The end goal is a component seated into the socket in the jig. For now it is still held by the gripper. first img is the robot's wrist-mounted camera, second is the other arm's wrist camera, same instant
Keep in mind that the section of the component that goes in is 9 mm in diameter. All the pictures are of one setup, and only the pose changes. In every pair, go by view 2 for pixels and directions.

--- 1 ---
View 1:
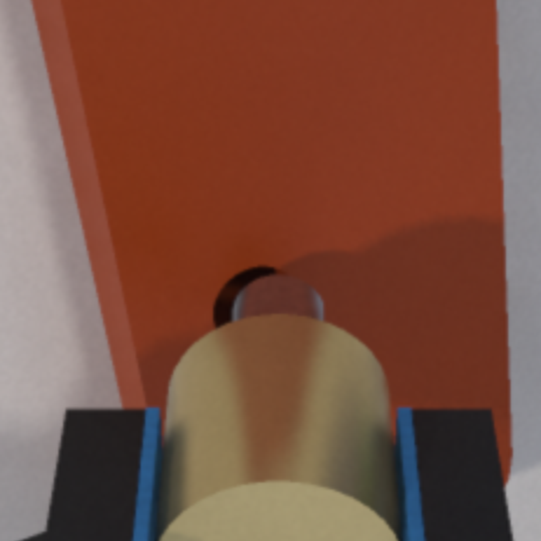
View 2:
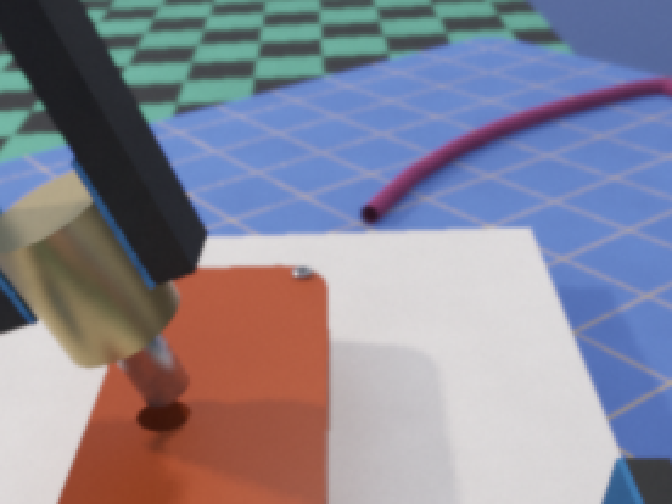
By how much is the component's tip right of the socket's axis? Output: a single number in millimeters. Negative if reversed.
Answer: 1.5
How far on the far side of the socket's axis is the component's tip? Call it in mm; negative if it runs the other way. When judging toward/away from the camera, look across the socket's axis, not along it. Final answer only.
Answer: 1.3
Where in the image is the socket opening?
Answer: (163, 415)
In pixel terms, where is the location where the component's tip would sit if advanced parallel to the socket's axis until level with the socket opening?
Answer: (171, 409)

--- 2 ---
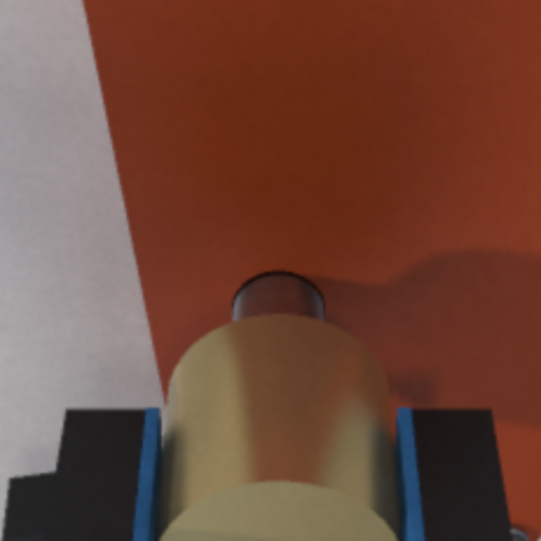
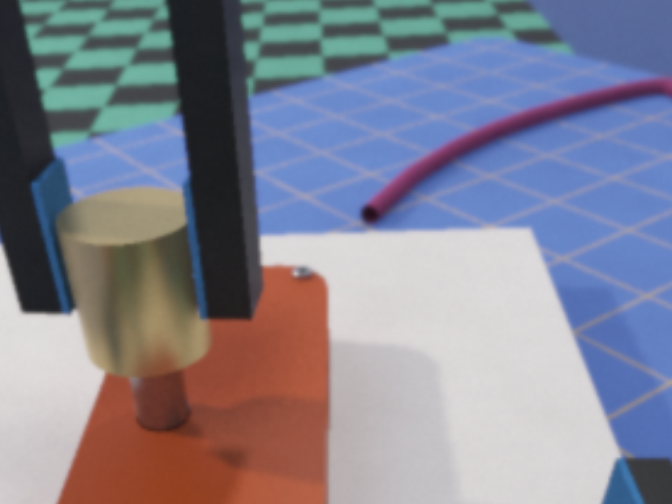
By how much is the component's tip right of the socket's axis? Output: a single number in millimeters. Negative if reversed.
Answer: 0.0
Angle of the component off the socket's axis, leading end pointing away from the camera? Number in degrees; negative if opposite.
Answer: 0
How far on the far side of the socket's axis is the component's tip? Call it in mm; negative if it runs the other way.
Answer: 0.0
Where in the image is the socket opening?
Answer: (163, 415)
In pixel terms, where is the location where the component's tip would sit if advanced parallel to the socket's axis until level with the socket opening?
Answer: (163, 415)

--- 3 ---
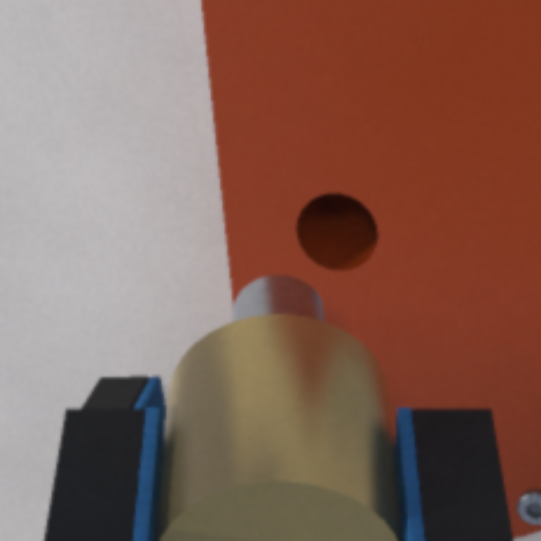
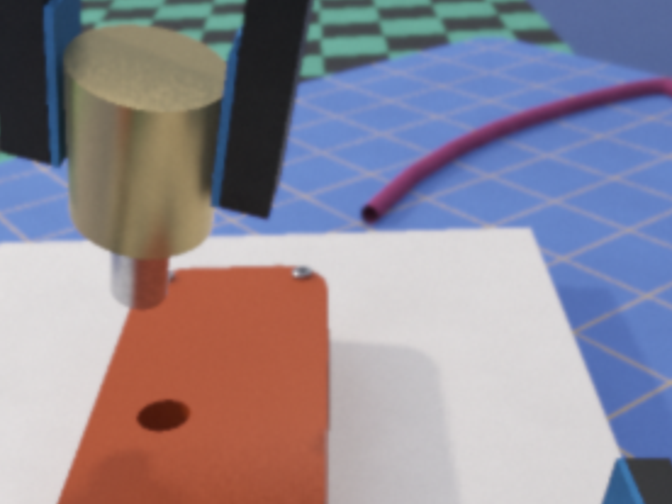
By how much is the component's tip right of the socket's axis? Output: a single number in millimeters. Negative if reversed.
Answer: -0.3
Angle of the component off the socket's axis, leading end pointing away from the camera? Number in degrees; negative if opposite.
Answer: 15
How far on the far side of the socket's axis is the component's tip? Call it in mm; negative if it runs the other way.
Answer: 1.4
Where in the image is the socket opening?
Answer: (163, 415)
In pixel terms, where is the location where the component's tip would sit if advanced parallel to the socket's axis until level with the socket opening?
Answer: (160, 411)

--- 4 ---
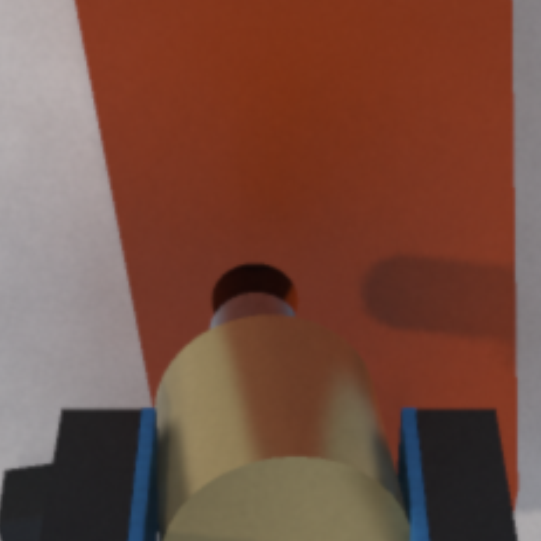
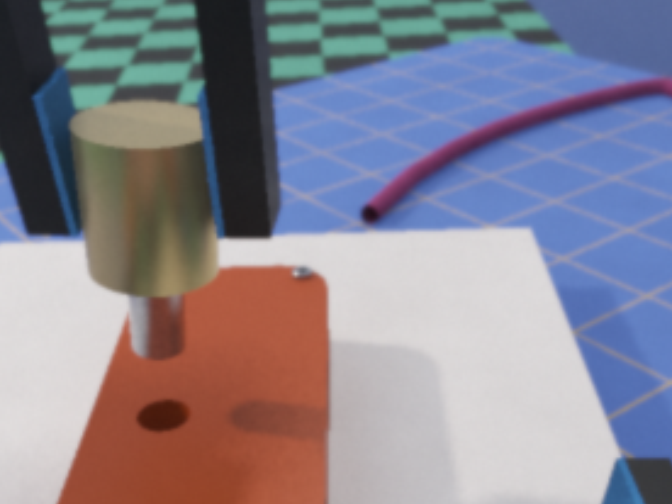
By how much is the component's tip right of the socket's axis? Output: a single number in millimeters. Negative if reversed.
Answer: 1.4
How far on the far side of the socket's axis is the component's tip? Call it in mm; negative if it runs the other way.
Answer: 3.3
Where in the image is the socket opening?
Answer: (163, 415)
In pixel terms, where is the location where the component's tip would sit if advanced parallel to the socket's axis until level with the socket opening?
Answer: (169, 403)

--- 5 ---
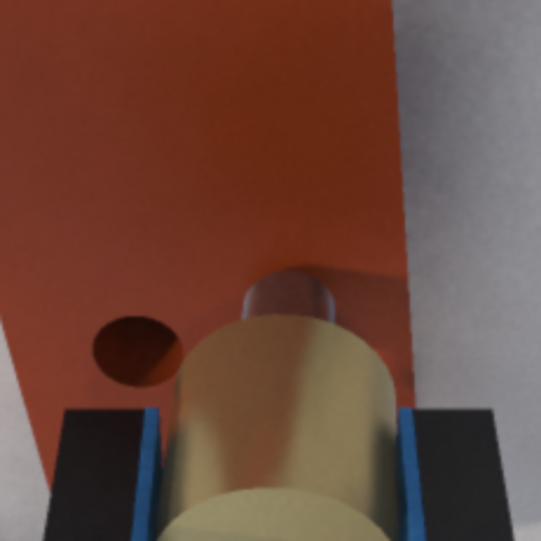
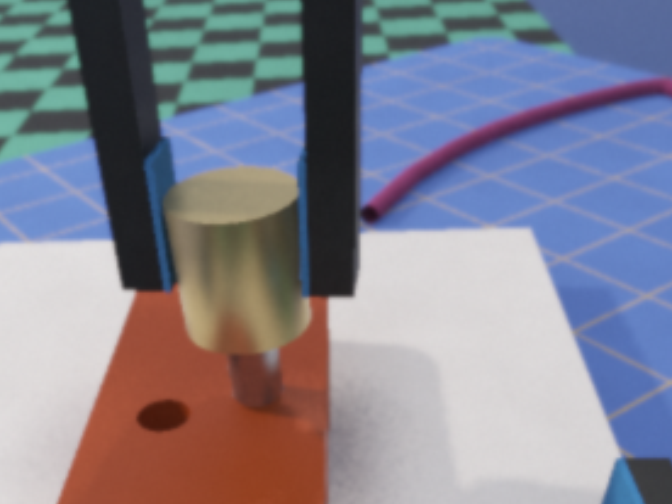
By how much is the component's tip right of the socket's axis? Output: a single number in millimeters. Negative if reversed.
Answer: 16.6
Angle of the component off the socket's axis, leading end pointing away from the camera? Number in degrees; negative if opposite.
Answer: 1
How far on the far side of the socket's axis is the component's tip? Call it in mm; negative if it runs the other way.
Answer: 1.9
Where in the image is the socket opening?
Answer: (163, 415)
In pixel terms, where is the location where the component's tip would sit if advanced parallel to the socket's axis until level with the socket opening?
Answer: (258, 396)

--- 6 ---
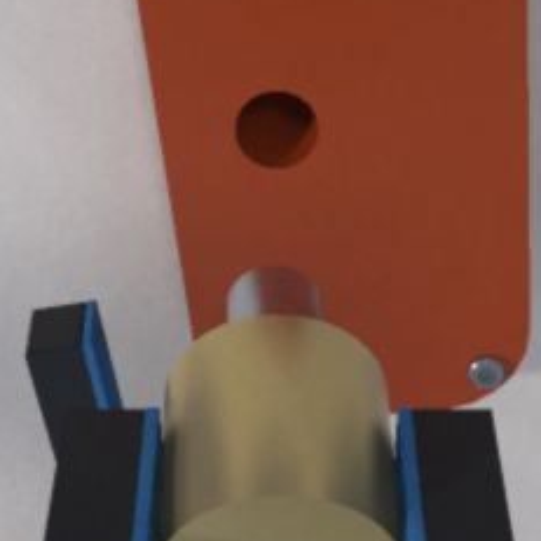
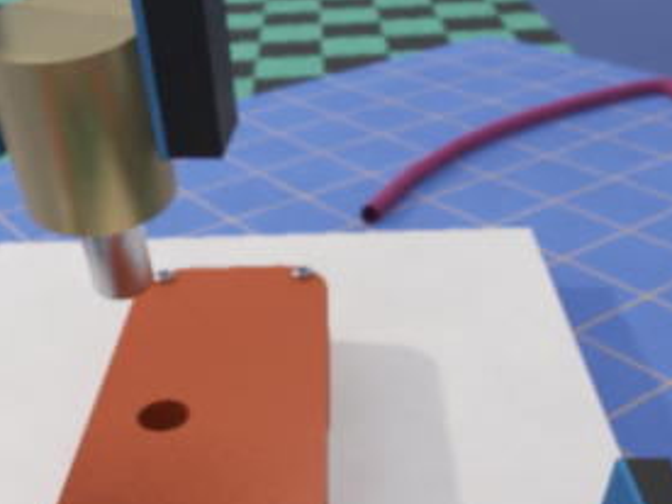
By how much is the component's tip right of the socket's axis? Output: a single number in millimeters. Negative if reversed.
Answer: -2.2
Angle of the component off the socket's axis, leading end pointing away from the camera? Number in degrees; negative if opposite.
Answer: 9
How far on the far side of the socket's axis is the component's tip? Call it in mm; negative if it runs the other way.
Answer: -4.8
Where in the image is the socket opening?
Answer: (163, 415)
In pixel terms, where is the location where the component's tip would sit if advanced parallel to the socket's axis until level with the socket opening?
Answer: (153, 434)
